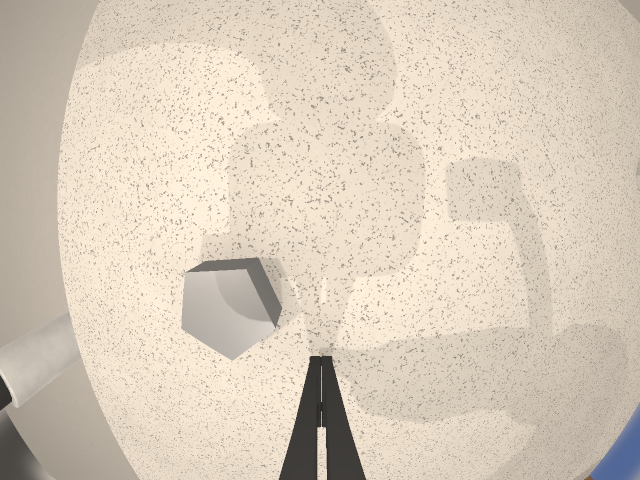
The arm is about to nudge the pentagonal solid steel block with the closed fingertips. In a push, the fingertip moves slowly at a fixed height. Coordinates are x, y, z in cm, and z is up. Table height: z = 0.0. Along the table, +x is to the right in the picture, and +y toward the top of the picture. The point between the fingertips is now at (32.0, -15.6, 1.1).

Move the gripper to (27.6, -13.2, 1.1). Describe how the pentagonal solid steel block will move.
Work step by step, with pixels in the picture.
The push goes from (321, 367) to (240, 328).
In the picture, it goes mostly left.
The center of mass is at (229, 304).
The push's line passes below the center of mass.
Pushing left, below the center of mass, turns it clockwise.
Answer: It slides, and turns clockwise by about 20° (seen from above).
